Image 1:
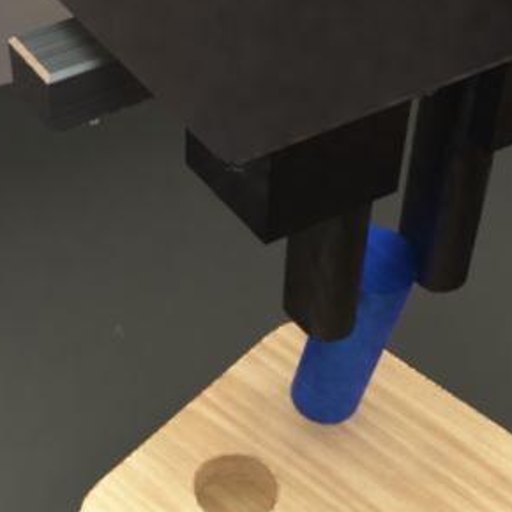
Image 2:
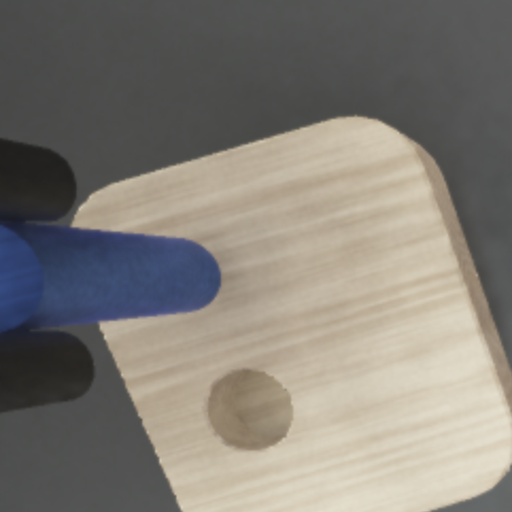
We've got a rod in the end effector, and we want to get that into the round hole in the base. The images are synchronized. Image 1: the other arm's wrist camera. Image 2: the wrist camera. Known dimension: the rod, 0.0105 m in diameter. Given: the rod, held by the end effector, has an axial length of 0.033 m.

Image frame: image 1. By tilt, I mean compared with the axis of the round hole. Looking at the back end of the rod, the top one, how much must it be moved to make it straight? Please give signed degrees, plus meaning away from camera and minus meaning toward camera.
+6.1°

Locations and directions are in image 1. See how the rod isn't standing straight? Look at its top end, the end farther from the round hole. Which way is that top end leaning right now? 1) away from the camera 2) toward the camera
2

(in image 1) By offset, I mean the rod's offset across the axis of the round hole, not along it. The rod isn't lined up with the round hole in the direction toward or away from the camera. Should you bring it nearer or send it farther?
Nearer

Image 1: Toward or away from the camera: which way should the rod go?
Toward the camera

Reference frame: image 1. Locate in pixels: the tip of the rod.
[324, 394]

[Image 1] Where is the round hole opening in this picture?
[236, 487]

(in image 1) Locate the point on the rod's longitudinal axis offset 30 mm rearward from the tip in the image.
[372, 274]

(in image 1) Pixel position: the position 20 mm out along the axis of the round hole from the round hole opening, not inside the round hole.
[248, 403]

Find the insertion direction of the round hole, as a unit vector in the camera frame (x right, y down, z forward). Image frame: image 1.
[0.00, 0.53, 0.85]

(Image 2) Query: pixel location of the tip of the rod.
[179, 275]

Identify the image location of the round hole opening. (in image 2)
[249, 411]

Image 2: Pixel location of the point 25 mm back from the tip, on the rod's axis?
[42, 276]

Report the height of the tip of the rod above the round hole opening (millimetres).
1.8 mm

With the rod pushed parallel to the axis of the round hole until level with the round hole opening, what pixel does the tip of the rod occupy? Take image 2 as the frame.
[188, 275]

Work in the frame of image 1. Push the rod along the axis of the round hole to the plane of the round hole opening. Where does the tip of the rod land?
[323, 401]
